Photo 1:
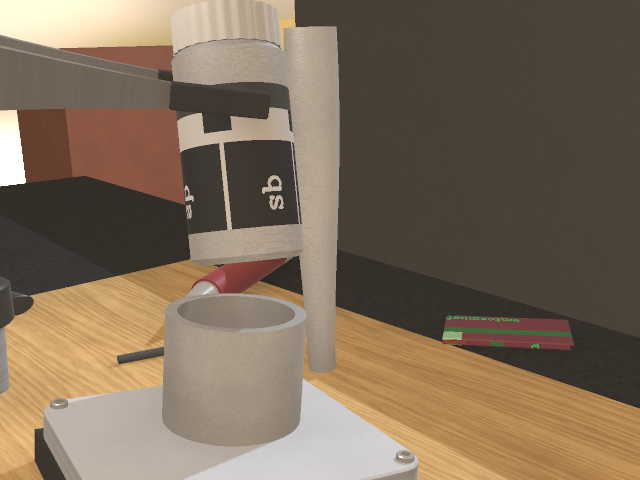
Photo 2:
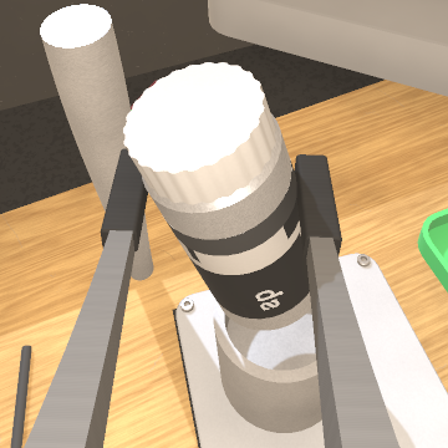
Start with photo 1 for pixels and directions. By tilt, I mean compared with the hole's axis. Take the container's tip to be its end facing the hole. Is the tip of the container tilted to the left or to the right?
The tip is tilted to the right.
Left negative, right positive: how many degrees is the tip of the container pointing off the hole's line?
8.2°
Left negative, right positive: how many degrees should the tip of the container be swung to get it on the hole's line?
-8.2°
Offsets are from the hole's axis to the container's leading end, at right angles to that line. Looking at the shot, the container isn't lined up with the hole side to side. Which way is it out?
Right
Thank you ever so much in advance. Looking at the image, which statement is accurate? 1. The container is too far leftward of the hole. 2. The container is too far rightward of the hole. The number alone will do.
2
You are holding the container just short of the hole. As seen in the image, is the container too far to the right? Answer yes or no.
Yes
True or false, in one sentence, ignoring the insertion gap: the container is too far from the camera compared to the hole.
True, it is too far from the camera.
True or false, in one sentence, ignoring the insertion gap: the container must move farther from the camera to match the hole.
False, it must not move farther from the camera.
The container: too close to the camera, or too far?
Too far
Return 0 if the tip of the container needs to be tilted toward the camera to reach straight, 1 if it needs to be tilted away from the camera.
1
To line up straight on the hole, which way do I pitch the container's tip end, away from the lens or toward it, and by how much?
Away from the lens, 11.2°
